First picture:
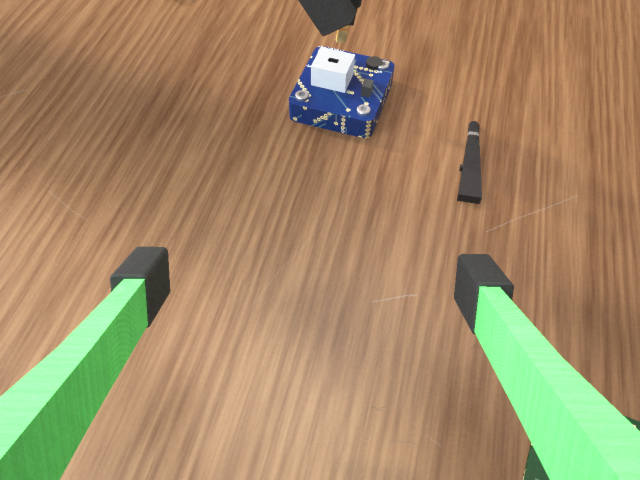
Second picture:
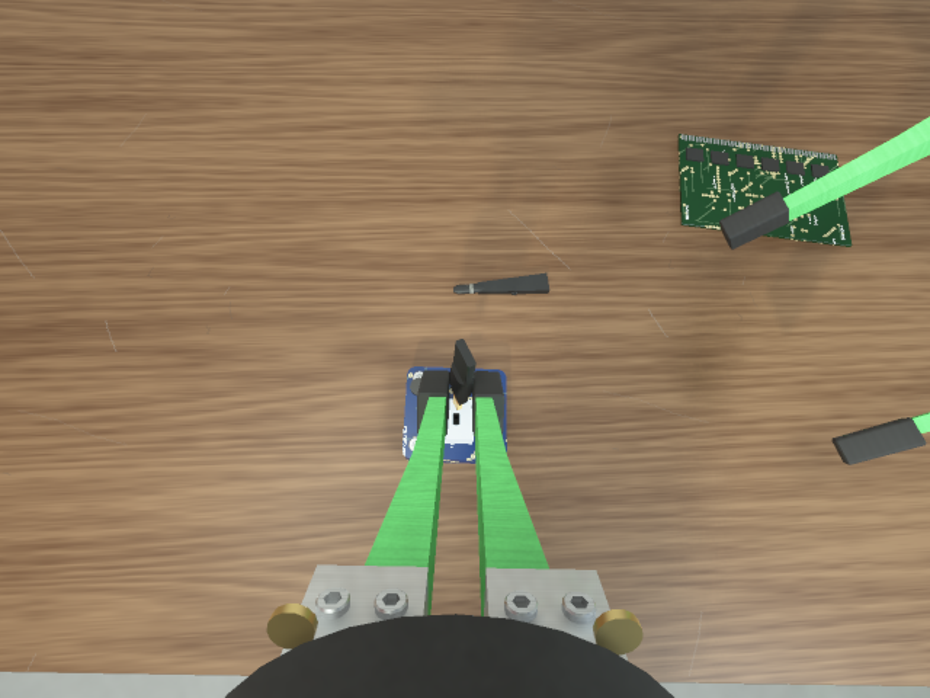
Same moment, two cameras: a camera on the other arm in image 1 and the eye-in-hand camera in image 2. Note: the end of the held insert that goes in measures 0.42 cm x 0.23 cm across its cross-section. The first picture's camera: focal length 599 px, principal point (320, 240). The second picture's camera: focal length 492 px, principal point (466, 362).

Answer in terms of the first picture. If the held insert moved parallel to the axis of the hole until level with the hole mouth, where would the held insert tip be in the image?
(339, 61)
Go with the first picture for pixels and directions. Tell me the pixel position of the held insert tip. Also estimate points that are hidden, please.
(340, 40)
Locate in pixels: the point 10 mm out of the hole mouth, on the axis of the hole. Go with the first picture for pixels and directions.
(334, 41)
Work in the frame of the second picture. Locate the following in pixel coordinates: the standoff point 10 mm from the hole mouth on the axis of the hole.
(457, 413)
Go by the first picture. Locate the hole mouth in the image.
(333, 60)
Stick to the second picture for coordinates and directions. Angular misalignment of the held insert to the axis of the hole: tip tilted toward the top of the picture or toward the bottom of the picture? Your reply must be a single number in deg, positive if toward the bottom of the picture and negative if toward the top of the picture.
8
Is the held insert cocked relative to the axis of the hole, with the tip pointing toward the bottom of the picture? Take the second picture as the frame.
yes
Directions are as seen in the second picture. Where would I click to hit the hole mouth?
(456, 418)
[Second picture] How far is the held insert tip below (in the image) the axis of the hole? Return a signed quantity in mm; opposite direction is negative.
-3
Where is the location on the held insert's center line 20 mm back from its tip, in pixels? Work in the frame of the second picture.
(460, 383)
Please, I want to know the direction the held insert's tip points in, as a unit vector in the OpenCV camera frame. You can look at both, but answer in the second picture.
[-0.08, 0.44, 0.89]
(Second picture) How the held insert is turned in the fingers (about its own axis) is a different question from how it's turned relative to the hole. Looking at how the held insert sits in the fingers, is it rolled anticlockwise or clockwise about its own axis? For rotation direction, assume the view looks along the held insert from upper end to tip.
anticlockwise
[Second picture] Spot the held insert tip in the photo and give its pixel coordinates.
(457, 405)
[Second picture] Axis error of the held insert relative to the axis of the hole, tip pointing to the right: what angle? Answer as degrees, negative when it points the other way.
-1
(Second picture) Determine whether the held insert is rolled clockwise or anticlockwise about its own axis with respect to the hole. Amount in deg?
Unclear from this view: somewhere between 18° anticlockwise and 50° anticlockwise. A closer look or another angle would help.
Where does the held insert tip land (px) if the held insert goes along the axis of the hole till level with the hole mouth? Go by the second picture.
(456, 411)
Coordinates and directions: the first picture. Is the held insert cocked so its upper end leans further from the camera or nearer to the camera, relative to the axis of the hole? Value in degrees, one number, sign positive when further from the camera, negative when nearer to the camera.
-3
